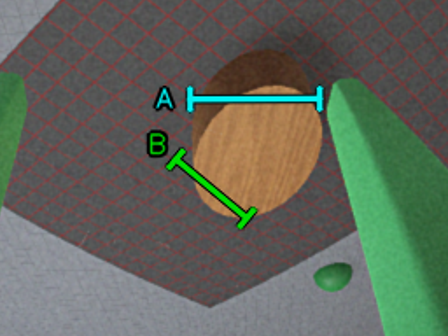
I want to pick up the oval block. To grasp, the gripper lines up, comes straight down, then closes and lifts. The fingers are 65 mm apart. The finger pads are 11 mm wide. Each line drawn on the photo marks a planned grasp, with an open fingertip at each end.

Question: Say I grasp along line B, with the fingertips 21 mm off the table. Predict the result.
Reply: It slips out as the fingers close.
